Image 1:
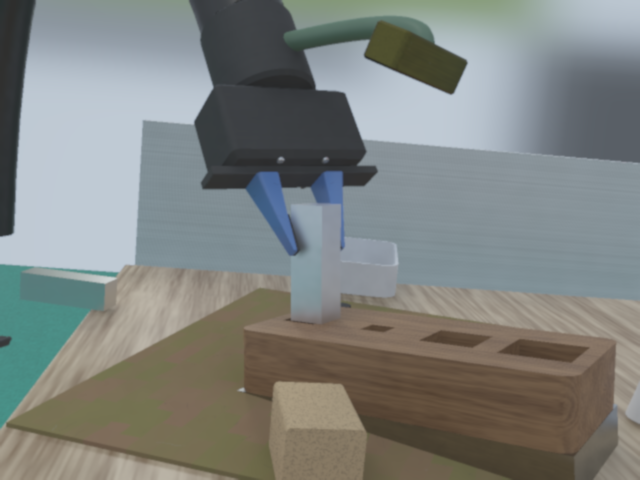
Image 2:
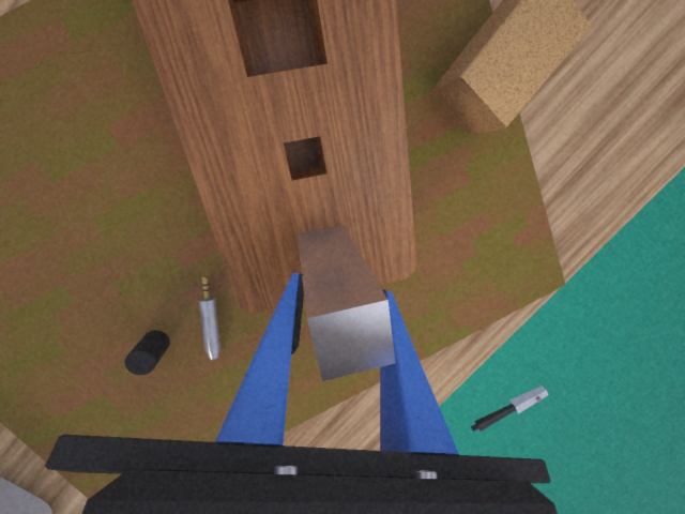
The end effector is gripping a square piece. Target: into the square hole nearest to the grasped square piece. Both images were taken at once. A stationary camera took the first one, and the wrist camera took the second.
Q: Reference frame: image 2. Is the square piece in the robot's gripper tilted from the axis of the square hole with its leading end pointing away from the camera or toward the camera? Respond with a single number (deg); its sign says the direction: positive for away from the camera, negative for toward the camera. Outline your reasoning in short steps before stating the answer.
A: If it were straight, the square piece would be seen about 22° from end-on
It's seen about 22° from end-on
Its back end leans 22 - 22 = 0°
Final answer: 0
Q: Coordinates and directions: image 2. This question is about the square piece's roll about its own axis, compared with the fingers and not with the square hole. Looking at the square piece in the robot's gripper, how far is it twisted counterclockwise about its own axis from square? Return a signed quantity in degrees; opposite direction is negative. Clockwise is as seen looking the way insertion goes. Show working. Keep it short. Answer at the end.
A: Across its leading end, its midline runs from [302, 255] to [346, 246]
Square in the fingers, that would run from [302, 246] to [346, 255]
So it's rolled about 26° counterclockwise
Final answer: 26
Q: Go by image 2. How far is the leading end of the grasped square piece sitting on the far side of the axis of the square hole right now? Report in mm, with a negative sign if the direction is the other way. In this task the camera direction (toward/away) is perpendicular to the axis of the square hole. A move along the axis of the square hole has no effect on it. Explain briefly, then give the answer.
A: Image 2: leading end at [324, 250], square hole at [326, 261]
Image 1: leading end at [315, 319], square hole at [307, 319]
Let g be the gap along the axis, d the offset away from image 2's camera, and s the offset to the right in image 2
s ≈ 0.7 mm
In image 2 it looks -5.5 mm out along the axis: 0.41 g + 0.91 d = -5.5
In image 1 it looks 0.0 mm out along the axis: 0.98 g + 0.09 d - 0.18 s = 0.0
Solving: g = 0.7 mm, d = -6.4 mm
Final answer: -6.4
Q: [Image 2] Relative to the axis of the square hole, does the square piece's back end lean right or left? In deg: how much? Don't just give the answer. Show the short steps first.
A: Leading end at [324, 250]
50 mm back along its center line: [340, 300]
If it were straight, that would be at [340, 300]
The difference has a component of 0.0 px left
At about 2.77 px/mm, that's 0.0 / 2.77 = 0.0 mm
Its back end leans asin(0.0 / 50) = 0° that way
Final answer: 0°
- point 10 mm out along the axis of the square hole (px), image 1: [307, 304]
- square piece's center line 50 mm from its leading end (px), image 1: [316, 242]
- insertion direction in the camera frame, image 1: [0.00, 0.99, 0.11]
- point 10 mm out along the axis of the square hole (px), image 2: [329, 269]
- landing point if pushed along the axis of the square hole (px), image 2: [324, 250]
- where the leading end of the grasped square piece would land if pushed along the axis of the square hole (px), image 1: [315, 320]
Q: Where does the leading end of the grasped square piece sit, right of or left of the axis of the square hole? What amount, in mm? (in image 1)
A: right, 5.3 mm
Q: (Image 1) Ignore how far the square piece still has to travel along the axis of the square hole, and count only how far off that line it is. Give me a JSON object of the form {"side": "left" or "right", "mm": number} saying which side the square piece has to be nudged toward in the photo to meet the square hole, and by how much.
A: {"side": "left", "mm": 5.3}
